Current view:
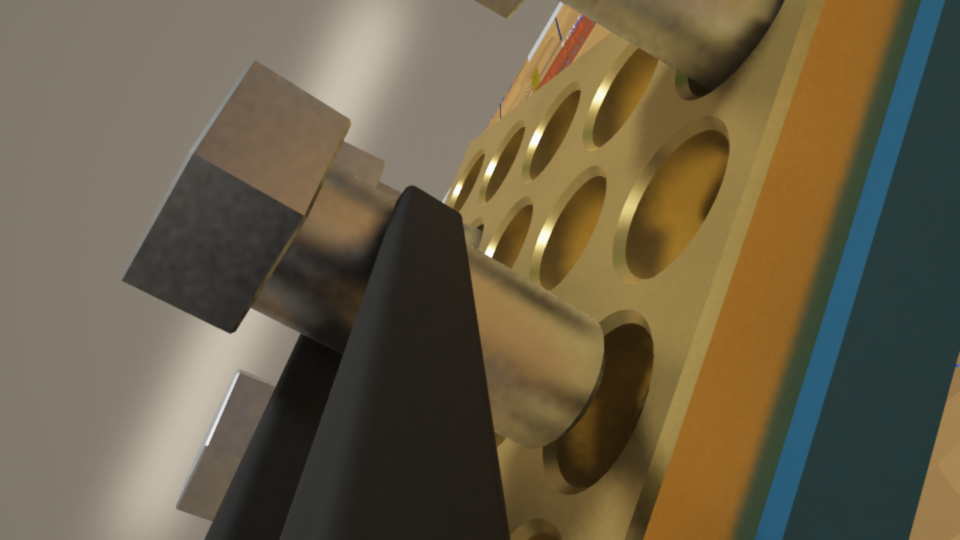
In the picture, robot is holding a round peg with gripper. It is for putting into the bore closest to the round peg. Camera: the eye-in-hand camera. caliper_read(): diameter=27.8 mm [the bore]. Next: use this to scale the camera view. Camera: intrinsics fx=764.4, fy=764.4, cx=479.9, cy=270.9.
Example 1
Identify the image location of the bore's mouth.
(593, 398)

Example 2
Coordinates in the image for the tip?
(565, 385)

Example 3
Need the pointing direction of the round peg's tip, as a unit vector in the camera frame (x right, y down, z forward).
[0.82, 0.48, 0.32]

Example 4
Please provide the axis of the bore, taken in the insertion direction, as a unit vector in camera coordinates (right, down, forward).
[0.88, 0.41, 0.25]

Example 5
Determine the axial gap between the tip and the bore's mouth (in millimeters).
4.1 mm

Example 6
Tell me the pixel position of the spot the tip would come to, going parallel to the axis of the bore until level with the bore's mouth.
(586, 394)

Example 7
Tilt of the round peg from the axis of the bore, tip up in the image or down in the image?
Down

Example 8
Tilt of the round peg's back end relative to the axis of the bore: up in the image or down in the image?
Up

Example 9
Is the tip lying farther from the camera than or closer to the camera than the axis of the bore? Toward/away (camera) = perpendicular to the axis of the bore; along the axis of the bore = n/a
Farther

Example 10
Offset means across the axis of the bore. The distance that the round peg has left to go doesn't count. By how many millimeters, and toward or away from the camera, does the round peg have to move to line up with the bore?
2.9 mm toward the camera.

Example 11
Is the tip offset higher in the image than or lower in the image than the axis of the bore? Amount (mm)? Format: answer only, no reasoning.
Higher, 0.1 mm

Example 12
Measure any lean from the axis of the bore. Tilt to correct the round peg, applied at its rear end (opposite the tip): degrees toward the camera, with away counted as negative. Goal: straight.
-4°

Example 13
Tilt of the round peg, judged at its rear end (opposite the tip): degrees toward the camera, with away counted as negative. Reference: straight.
4°
